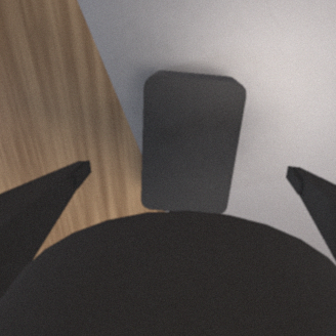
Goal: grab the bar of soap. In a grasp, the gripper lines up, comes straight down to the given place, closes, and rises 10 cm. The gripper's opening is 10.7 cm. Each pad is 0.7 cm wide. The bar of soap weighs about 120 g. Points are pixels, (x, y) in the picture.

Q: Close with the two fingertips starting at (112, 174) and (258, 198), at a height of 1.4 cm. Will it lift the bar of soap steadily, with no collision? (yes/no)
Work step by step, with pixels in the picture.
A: Way in: clear.
The fingers overlap it by 1.3 cm from their tips.
Width at the pads: 5.9 cm
Once gripped, the pads press on it head-on.
Weight: about 120 g
Center of mass: (189, 144), 3.3 cm horizontally from the middle of where it's gripped
The pads can hold that.
Answer: yes
